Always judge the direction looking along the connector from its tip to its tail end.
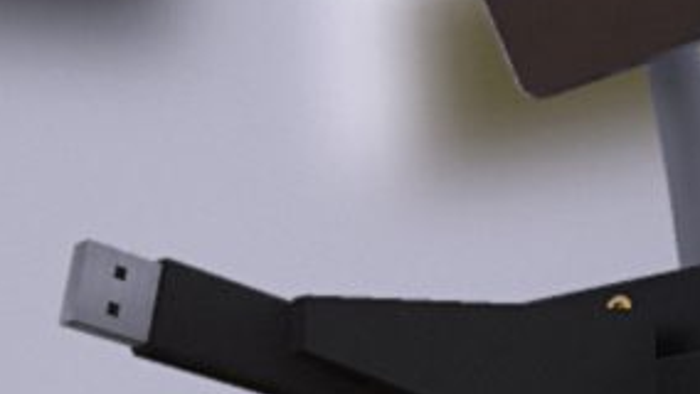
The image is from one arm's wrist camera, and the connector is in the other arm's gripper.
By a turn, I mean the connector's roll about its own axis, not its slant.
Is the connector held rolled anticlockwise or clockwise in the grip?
Clockwise
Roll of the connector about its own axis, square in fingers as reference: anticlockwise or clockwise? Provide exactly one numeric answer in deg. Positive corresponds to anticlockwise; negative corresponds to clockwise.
-7
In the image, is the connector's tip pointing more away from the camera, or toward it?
Toward
